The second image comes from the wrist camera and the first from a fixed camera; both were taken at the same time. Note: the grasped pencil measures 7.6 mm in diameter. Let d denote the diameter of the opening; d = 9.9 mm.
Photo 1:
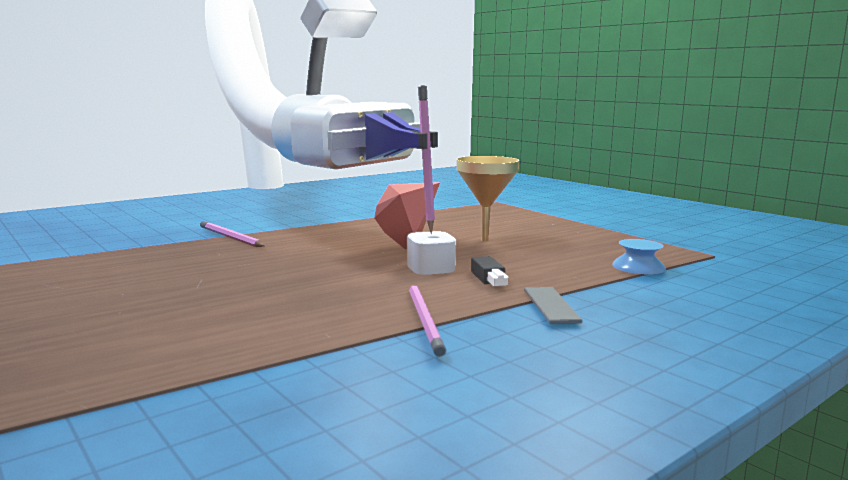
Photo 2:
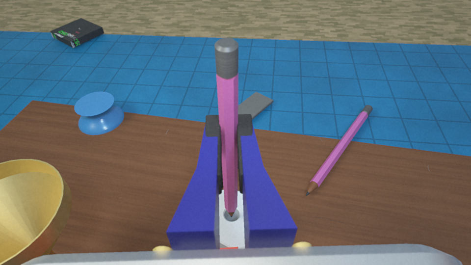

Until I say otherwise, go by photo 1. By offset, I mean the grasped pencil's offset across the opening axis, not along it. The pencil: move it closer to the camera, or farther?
Closer
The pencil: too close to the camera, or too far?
Too far
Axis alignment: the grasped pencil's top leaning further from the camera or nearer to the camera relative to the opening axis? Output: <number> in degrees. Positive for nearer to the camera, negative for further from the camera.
-2
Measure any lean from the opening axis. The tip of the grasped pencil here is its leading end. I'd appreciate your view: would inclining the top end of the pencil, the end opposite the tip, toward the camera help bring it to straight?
Yes
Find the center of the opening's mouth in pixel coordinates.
[433, 237]
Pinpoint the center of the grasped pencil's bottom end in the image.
[431, 234]
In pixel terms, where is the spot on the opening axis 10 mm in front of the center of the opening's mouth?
[433, 225]
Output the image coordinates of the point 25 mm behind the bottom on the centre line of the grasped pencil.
[429, 205]
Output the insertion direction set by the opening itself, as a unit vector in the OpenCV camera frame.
[-0.01, 0.97, 0.24]
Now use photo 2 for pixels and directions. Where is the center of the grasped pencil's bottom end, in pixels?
[231, 216]
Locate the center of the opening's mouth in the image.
[231, 213]
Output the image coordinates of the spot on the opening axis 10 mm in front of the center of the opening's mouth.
[231, 205]
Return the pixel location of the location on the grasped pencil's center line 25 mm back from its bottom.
[230, 196]
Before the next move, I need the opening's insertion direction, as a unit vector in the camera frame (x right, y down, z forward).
[0.04, 0.70, 0.71]
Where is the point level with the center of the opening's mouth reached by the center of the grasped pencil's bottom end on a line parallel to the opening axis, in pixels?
[231, 217]
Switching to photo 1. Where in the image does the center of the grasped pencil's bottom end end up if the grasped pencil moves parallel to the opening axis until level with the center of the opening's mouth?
[431, 236]
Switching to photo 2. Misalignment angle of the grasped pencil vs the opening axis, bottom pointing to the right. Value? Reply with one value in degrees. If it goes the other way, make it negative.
-1
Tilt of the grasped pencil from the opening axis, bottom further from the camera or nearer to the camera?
Further
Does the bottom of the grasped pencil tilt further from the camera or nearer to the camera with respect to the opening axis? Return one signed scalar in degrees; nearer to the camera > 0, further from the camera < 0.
-5
